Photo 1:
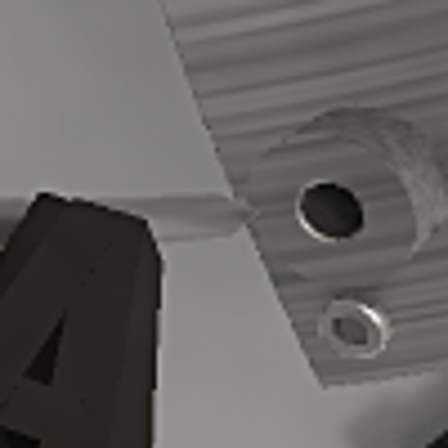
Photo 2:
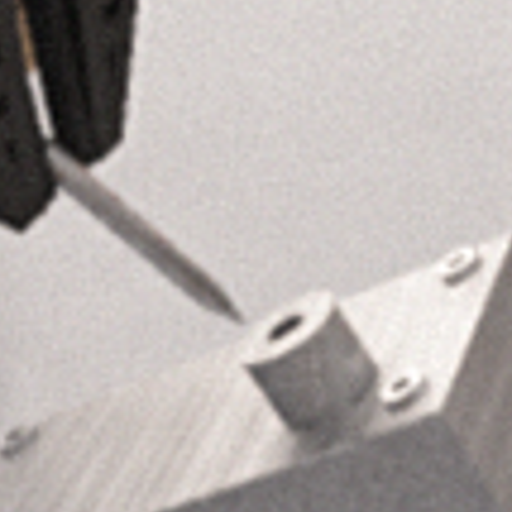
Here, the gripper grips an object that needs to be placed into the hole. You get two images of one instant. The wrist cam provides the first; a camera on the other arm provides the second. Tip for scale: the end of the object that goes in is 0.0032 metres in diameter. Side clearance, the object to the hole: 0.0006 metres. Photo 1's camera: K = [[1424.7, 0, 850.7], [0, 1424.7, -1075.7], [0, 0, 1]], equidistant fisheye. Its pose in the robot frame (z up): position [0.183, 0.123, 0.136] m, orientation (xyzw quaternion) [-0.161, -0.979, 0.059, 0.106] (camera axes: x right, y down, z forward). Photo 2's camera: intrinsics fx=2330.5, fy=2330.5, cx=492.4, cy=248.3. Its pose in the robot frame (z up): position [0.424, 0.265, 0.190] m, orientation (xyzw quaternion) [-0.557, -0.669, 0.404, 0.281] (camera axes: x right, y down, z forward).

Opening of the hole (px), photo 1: [330, 212]
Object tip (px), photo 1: [255, 212]
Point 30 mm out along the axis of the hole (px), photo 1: [148, 353]
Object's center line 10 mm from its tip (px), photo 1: [171, 219]
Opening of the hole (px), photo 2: [285, 327]
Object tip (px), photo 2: [243, 323]
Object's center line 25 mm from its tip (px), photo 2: [64, 171]
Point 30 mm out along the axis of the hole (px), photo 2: [130, 99]
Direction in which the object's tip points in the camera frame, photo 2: [0.70, 0.63, 0.34]
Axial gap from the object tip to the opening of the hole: 4 mm
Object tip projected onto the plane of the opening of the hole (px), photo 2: [262, 350]
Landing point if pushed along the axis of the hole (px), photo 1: [275, 198]
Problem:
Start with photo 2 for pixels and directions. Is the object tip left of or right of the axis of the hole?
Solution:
Left
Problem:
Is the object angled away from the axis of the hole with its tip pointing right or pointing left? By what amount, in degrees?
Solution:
Right, 15 deg
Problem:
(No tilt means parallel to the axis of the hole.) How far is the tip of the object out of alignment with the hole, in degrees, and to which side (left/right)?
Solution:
15 degrees, right
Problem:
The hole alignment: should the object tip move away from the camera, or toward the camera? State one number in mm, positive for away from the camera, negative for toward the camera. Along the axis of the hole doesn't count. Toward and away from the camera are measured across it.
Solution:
2
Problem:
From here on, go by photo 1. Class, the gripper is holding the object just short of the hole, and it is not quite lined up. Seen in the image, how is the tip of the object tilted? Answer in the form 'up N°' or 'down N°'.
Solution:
down 10°
